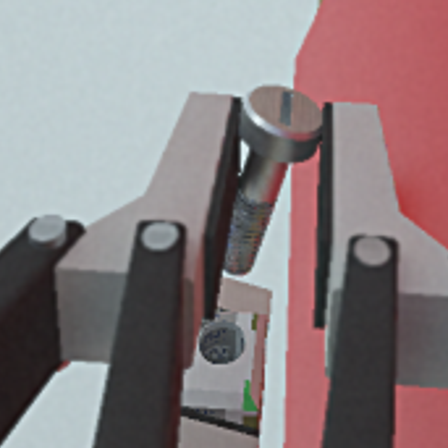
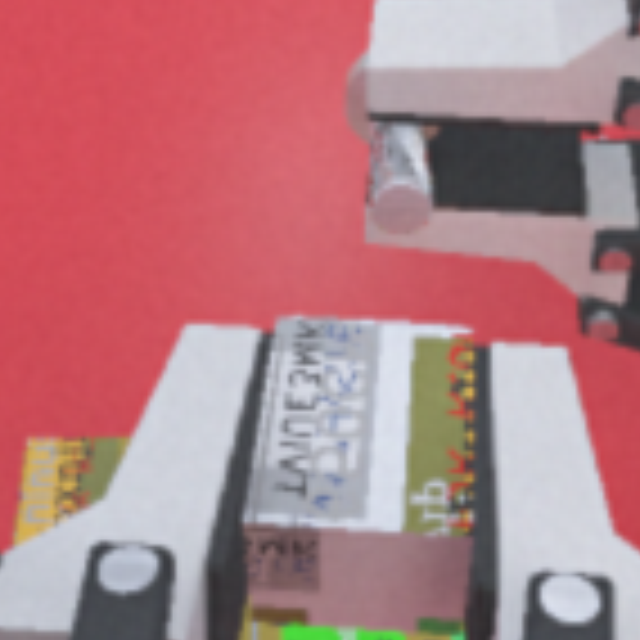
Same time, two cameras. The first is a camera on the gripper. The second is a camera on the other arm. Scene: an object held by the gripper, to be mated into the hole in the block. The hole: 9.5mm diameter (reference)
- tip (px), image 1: [233, 260]
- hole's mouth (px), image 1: [222, 342]
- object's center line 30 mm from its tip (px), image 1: [280, 125]
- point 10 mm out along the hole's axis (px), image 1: [223, 304]
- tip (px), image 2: [401, 209]
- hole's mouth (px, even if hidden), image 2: [360, 361]
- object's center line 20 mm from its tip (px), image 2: [397, 132]
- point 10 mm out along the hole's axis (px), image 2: [367, 289]
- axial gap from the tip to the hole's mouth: 25 mm
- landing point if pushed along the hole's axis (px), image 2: [389, 375]
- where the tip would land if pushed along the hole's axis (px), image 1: [230, 358]

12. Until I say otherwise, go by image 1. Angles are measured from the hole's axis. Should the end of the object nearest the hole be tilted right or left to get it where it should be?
right

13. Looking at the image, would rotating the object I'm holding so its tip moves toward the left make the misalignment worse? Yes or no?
Yes

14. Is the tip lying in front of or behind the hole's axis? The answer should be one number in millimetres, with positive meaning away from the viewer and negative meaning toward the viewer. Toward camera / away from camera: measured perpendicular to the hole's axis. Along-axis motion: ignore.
-3

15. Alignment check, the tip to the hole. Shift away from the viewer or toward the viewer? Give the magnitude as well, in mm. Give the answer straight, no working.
away, 3 mm

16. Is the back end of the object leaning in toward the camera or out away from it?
away

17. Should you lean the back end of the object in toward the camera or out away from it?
toward

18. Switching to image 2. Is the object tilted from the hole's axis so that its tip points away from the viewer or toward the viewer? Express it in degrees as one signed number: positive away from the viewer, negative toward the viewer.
-14

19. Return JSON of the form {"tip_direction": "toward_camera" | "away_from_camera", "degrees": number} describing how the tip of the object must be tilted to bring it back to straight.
{"tip_direction": "away_from_camera", "degrees": 14}
